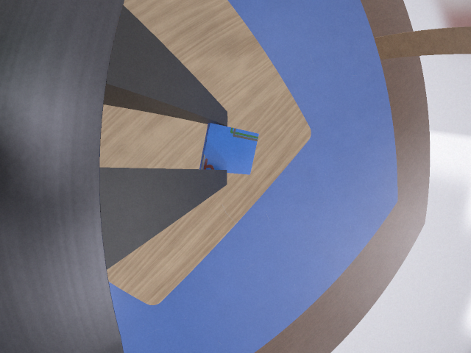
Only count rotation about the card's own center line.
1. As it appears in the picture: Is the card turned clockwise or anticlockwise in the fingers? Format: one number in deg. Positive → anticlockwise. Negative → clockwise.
-14
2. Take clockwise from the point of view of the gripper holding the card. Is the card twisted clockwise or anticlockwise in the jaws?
Clockwise
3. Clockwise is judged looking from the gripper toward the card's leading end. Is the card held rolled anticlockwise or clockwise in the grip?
Clockwise
